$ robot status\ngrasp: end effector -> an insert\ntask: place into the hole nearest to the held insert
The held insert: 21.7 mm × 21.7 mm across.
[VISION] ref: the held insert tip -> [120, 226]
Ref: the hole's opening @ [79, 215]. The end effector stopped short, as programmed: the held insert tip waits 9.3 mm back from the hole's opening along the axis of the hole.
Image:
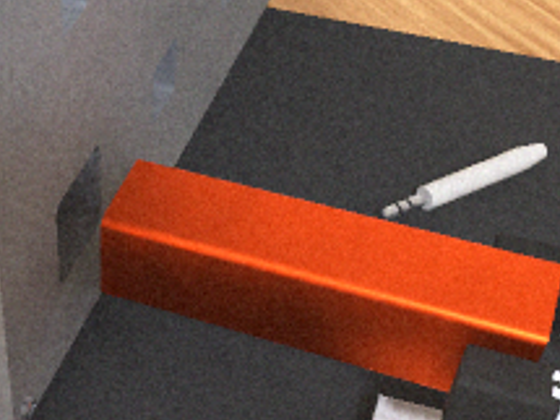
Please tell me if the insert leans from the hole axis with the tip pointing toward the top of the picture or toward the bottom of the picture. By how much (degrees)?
0°
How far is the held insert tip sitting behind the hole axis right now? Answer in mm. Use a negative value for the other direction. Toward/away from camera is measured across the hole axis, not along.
0.4
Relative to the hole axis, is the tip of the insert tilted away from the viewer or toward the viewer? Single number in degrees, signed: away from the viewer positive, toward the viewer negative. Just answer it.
0
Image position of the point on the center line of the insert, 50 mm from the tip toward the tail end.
[354, 289]
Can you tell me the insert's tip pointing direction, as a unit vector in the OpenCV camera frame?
[-0.91, -0.29, 0.29]
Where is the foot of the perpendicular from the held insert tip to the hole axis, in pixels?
[119, 226]
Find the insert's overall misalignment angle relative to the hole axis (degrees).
0°
